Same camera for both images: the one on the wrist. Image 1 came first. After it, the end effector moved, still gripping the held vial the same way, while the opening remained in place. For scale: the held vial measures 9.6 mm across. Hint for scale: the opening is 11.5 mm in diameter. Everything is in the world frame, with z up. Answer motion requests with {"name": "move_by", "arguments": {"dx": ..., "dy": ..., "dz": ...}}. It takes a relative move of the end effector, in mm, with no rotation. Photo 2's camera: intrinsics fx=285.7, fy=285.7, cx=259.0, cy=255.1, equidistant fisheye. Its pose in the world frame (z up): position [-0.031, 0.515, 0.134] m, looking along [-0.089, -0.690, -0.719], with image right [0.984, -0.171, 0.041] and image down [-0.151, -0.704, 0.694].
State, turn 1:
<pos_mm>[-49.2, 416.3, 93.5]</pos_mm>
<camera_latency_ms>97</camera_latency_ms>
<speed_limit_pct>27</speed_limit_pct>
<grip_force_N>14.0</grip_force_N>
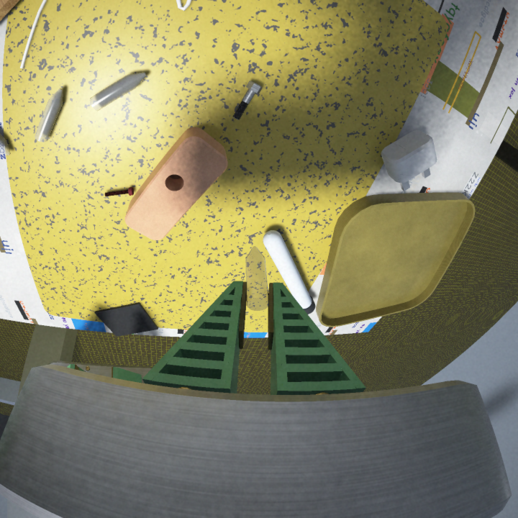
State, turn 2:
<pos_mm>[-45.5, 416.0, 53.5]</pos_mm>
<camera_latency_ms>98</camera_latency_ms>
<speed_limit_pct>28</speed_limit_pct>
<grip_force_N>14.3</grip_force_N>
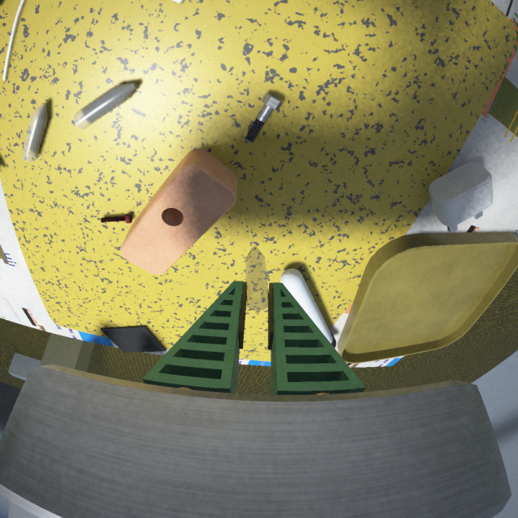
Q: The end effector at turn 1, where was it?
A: [-49.2, 416.3, 93.5]
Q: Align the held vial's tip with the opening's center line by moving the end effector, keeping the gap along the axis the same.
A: {"name": "move_by", "arguments": {"dx": -37.5, "dy": 22.7, "dz": 0.0}}
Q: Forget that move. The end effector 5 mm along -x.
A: {"name": "move_by", "arguments": {"dx": -5.0, "dy": 0.0, "dz": 0.0}}
